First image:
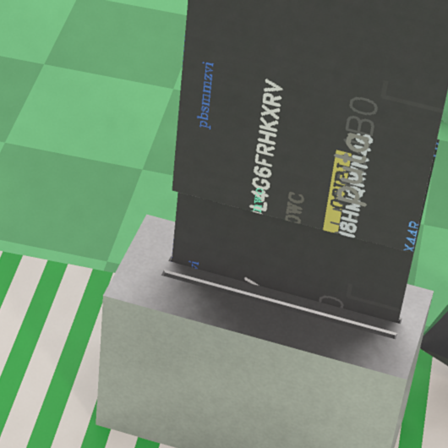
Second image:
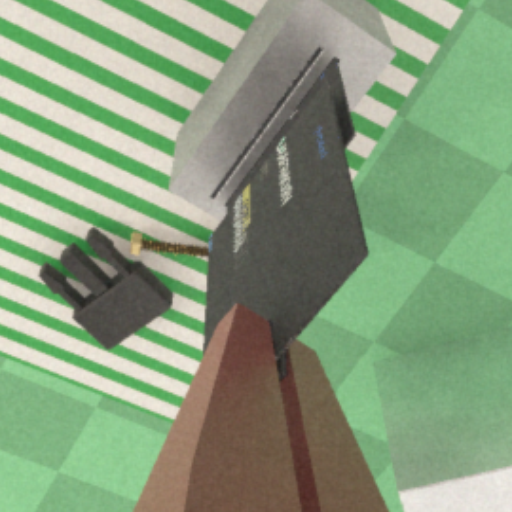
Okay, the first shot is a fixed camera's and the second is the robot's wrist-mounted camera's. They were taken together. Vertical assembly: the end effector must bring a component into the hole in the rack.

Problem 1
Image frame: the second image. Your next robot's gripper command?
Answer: It's lined up and straight, so push it straight in.

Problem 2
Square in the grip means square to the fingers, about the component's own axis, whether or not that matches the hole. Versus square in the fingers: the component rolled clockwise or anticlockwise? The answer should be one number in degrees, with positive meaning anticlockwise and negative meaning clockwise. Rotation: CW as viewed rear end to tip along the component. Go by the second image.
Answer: 3
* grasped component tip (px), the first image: (291, 220)
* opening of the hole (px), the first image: (278, 304)
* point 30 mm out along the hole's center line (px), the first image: (293, 202)
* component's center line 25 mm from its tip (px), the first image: (304, 128)
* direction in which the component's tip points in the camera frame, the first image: [-0.09, 0.76, 0.65]
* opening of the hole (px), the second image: (264, 126)
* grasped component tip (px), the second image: (266, 163)
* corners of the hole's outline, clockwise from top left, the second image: (317, 50), (321, 53), (216, 196), (212, 193)
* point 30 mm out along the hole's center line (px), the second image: (266, 171)
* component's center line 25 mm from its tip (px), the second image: (268, 207)
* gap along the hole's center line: 25 mm
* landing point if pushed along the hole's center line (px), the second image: (264, 126)
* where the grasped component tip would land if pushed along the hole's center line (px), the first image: (278, 304)

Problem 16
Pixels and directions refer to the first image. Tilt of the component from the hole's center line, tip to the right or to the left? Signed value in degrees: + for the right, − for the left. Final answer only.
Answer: 0

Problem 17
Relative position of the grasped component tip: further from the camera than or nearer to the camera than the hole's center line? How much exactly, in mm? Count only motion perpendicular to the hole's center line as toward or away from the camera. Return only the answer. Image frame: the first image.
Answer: 0 mm
